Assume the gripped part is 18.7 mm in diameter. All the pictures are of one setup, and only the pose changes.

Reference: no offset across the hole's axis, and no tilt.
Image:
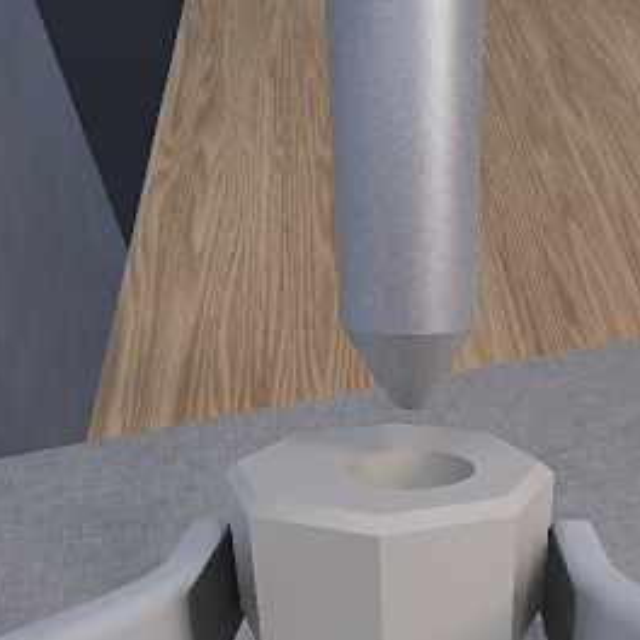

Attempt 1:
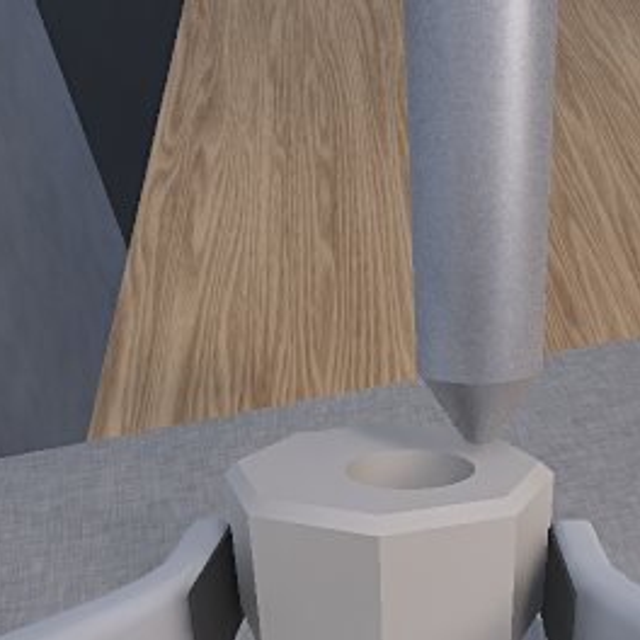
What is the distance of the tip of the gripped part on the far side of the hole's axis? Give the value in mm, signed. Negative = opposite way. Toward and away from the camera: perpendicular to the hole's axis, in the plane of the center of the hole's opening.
7.5
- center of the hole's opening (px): (410, 468)

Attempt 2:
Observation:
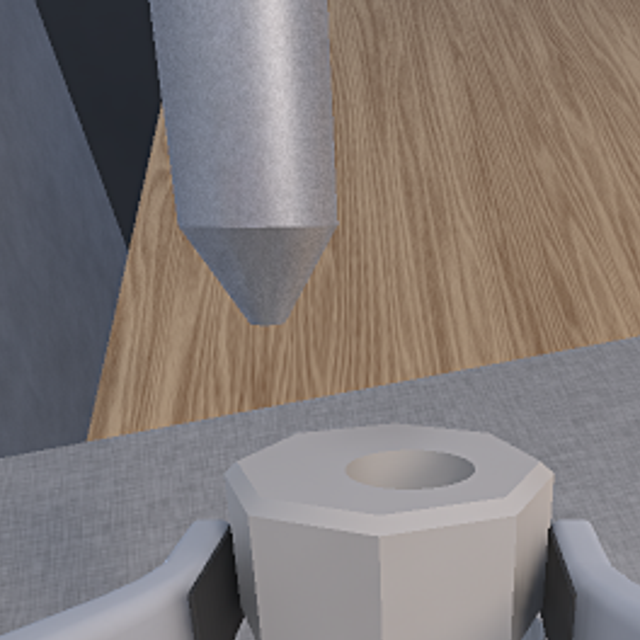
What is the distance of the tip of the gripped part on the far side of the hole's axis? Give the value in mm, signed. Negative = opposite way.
-7.4
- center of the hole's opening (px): (410, 468)
